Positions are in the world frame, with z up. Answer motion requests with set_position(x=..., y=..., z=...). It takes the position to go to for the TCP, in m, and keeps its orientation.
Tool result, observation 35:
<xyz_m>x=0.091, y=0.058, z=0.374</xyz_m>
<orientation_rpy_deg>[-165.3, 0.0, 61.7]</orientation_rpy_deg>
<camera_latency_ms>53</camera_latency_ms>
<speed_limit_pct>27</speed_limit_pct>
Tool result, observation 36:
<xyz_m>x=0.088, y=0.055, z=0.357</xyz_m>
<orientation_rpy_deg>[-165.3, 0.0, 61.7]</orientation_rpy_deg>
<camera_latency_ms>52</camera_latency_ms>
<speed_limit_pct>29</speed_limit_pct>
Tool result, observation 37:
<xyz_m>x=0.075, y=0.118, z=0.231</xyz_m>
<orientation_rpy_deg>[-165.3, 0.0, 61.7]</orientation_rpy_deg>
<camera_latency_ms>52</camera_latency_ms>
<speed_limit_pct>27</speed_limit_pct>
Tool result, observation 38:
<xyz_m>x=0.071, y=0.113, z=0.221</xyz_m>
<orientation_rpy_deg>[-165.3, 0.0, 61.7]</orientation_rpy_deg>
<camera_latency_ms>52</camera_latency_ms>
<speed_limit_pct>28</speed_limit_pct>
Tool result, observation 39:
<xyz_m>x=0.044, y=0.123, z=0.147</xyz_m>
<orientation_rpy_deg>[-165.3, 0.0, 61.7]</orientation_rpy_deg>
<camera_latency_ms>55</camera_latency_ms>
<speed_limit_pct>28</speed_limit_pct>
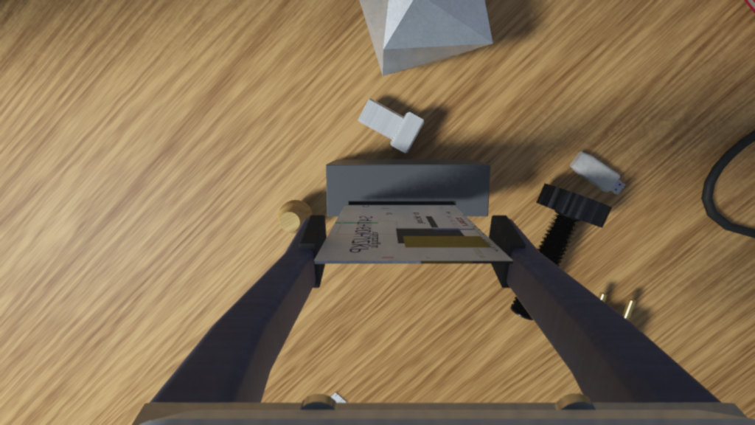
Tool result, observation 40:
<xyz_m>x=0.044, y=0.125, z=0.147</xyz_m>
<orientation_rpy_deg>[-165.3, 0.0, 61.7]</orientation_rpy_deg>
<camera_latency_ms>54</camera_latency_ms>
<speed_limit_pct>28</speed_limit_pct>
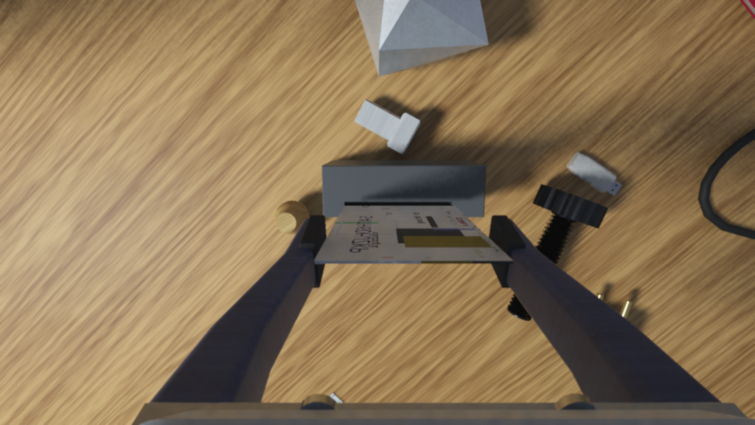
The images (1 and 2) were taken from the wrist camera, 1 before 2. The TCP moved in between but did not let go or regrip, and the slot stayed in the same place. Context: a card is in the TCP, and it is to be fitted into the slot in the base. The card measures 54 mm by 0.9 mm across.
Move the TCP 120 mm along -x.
set_position(x=-0.076, y=0.125, z=0.147)

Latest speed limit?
28%
